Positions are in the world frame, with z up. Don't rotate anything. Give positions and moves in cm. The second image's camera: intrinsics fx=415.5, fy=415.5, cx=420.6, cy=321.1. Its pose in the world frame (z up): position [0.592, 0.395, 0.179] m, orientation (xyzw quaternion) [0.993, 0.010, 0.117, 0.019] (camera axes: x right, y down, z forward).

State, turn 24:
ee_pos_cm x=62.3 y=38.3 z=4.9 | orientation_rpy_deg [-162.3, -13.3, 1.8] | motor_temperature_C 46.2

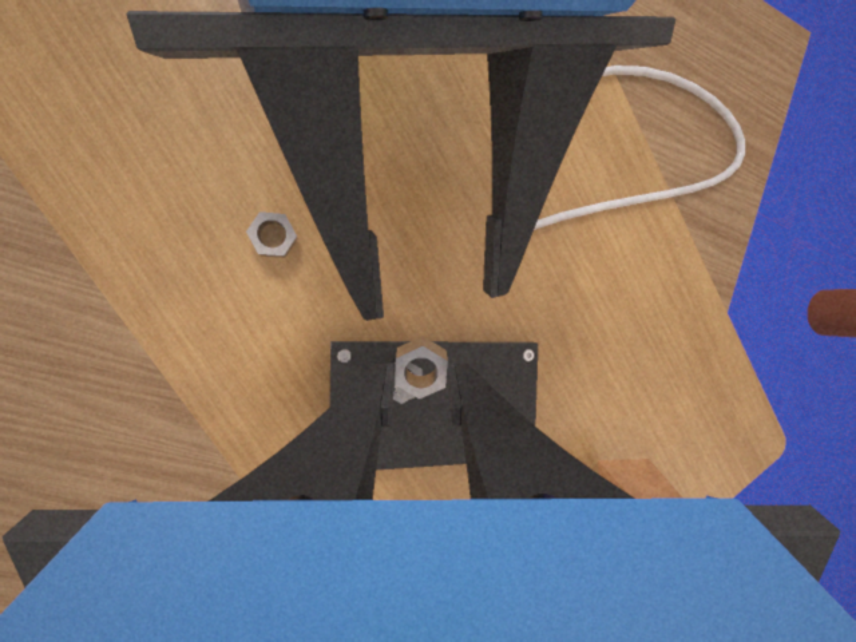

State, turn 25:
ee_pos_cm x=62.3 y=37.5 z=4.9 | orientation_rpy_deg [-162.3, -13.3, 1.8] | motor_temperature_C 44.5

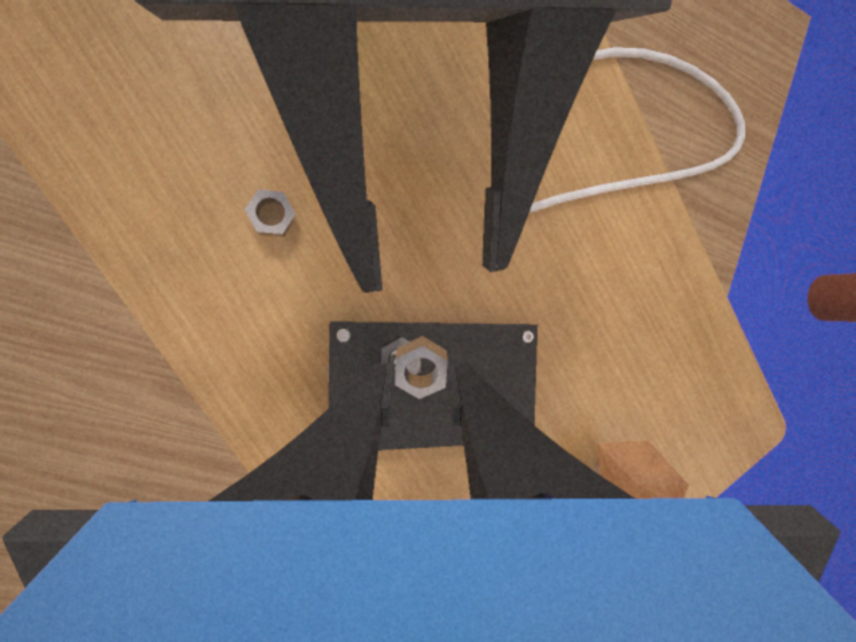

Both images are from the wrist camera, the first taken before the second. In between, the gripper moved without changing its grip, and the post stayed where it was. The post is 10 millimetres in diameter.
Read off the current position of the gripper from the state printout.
x=62.3 y=37.5 z=4.9
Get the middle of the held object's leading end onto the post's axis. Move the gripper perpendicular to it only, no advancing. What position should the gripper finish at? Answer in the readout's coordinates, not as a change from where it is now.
x=62.2 y=37.1 z=4.9
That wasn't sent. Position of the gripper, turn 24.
x=62.3 y=38.3 z=4.9
